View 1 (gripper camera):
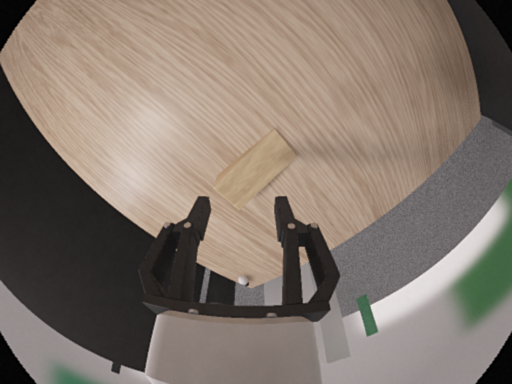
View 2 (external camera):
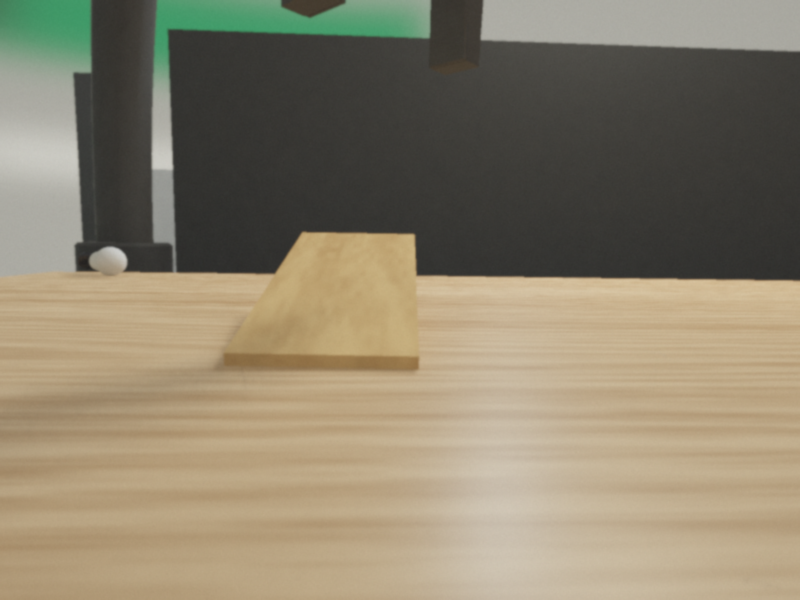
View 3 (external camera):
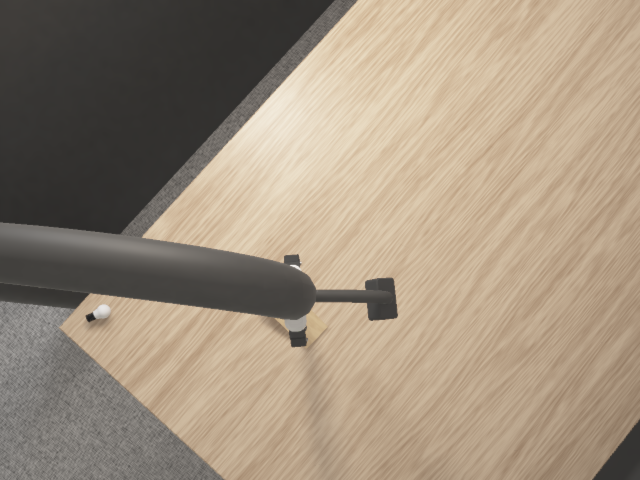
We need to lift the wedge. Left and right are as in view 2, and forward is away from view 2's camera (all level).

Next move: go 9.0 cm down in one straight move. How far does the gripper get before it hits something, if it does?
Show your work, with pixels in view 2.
Path of the gripper's tip: [394, 41] to [389, 335]
Height above the table: 8.8 cm to -0.2 cm
After 7.5 cm, a finger hits the wedge at [311, 292].
Answer: About 7.5 cm
